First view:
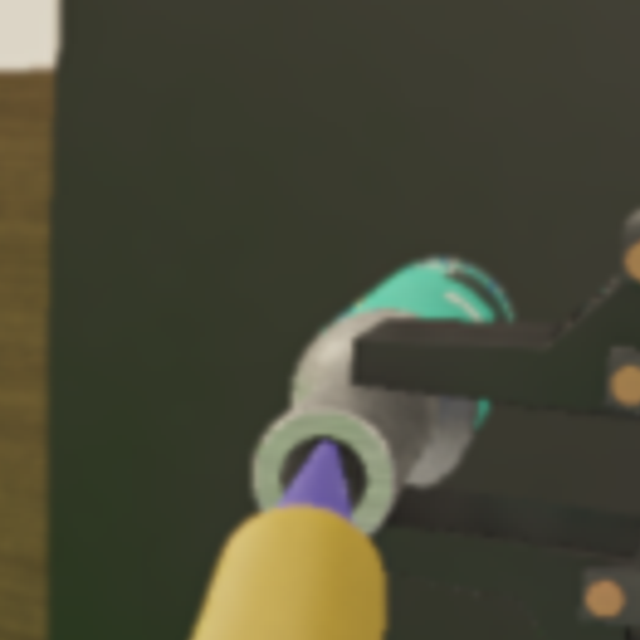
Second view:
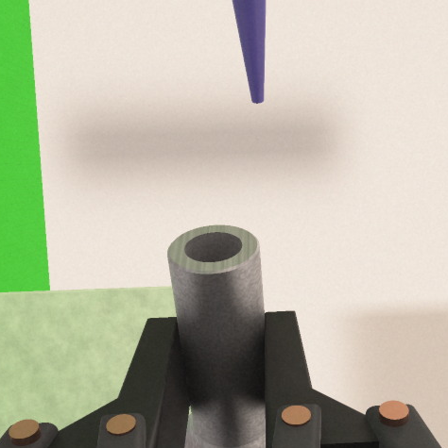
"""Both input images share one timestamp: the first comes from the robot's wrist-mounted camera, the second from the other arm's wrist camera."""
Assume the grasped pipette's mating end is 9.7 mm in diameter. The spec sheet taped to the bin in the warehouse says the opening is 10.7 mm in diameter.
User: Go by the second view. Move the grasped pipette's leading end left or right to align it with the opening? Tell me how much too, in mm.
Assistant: 9.7 mm left
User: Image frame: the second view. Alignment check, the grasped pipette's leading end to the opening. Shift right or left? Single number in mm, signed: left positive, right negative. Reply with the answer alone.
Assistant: 9.7
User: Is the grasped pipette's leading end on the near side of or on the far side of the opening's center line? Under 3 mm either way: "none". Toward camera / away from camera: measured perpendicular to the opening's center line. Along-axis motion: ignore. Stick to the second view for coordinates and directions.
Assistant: near side
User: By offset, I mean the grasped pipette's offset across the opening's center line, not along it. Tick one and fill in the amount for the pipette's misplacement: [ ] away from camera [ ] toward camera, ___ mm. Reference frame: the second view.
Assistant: Toward camera, 5.6 mm
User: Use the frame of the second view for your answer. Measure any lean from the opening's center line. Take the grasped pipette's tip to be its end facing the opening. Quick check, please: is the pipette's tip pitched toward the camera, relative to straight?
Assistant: No
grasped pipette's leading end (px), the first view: [327, 452]
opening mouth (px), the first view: [323, 479]
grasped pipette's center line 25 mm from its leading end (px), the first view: [313, 520]
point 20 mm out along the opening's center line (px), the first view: [290, 521]
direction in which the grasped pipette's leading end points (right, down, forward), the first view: [0.00, -0.30, 0.95]
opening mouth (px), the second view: [213, 246]
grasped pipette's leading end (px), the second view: [257, 100]
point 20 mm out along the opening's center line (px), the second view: [201, 145]
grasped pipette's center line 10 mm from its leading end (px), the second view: [252, 39]
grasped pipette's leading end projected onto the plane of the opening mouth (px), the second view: [268, 258]
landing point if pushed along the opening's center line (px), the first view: [371, 400]
